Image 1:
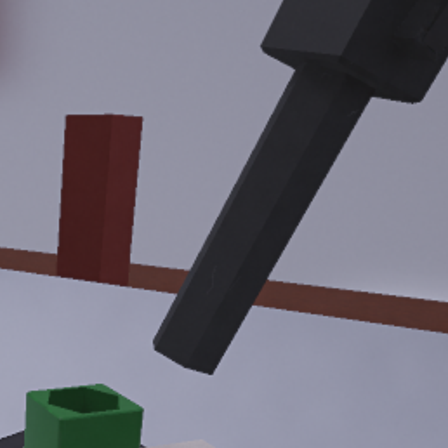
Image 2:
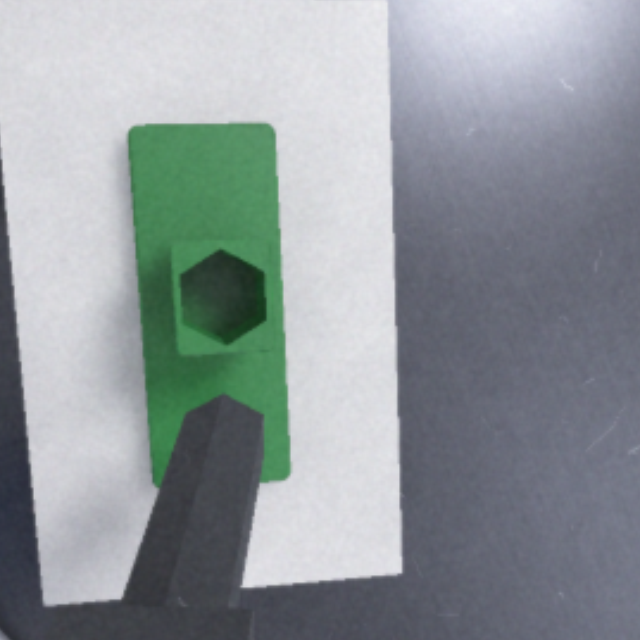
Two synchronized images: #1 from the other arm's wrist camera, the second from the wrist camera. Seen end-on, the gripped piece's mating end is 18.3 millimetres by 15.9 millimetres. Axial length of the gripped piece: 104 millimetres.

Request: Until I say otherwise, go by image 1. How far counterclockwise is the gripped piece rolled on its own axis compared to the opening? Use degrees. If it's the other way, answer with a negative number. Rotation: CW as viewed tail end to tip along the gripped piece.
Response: -2

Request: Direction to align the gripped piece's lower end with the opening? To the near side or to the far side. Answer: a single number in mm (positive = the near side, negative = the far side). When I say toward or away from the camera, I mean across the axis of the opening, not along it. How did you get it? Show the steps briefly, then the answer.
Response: Tip at (181, 357), opening at (83, 399)
Gap along the axis ≈ 9.4 mm
Pushed straight in, it lands at (177, 391)
Its miss has a component of 17.4 px to the far side
Scale that way ≈ 1.25 px/mm
Offset = 17.4 / 1.25 = 13.9 mm
=> 13.9

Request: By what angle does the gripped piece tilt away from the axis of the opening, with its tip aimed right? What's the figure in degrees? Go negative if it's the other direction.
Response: -21
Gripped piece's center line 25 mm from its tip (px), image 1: (229, 270)
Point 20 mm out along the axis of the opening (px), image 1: (89, 323)
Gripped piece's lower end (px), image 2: (225, 433)
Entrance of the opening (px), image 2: (223, 297)
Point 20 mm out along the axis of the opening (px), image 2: (229, 301)
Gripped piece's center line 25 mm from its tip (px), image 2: (209, 498)
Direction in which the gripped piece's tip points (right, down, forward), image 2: [0.01, -0.47, 0.88]
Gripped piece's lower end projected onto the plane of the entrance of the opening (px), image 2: (222, 426)
